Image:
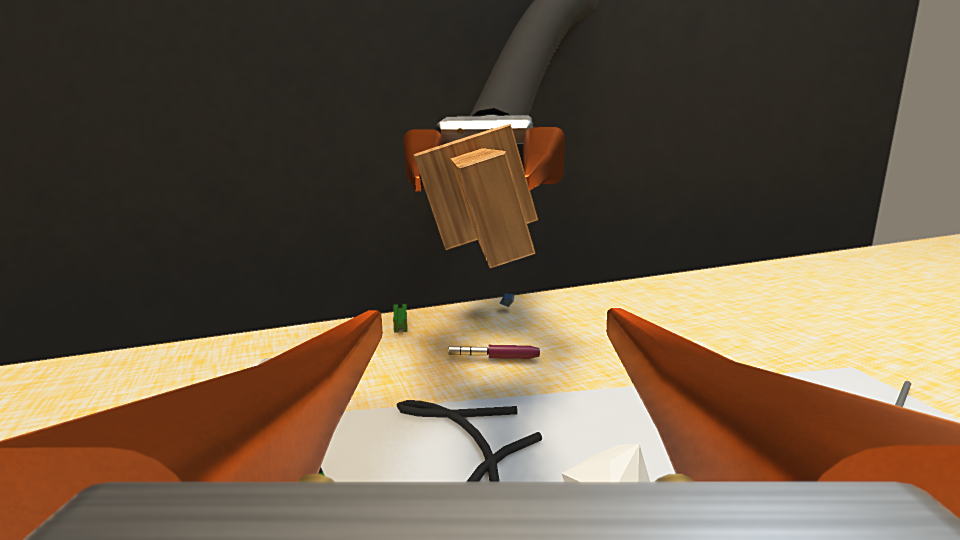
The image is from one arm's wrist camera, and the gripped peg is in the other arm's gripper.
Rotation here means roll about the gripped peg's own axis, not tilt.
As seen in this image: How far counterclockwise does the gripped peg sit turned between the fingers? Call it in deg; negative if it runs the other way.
16
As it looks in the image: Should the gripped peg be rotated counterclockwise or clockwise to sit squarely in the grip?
Clockwise
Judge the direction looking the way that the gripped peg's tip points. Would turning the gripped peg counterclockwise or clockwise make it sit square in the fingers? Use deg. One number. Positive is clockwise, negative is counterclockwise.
-16
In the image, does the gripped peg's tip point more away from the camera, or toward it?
Toward
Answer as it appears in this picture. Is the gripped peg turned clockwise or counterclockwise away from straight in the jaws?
Counterclockwise
